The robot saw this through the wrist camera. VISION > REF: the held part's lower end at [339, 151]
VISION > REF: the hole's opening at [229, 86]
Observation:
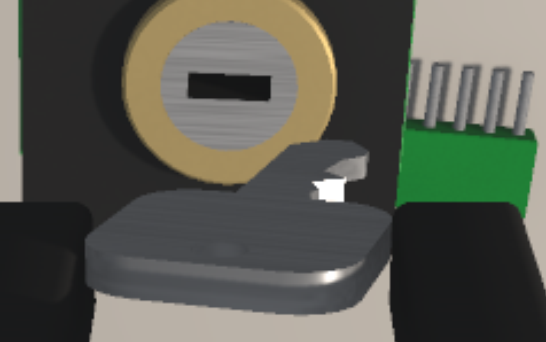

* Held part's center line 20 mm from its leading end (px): [284, 206]
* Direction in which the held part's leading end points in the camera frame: [0.26, -0.28, 0.93]
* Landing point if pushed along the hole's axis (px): [329, 70]
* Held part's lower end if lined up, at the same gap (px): [227, 168]
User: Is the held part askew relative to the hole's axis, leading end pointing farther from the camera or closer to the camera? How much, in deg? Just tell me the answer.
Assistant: 10 degrees farther
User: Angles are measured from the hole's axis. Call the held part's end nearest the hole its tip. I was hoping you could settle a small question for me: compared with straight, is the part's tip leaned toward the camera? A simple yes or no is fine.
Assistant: No
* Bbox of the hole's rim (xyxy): [187, 72, 271, 101]
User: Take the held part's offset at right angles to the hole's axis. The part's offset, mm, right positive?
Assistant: 9.8 mm
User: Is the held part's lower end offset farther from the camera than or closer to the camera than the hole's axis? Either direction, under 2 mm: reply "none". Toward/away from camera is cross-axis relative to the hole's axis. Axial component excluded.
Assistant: none
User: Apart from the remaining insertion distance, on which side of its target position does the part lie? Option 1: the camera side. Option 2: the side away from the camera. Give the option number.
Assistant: 1
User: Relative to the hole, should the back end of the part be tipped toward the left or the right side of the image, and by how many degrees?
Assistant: Toward the right side, 14 degrees
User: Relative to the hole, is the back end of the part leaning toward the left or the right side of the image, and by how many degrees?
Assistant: Toward the left side, 14 degrees
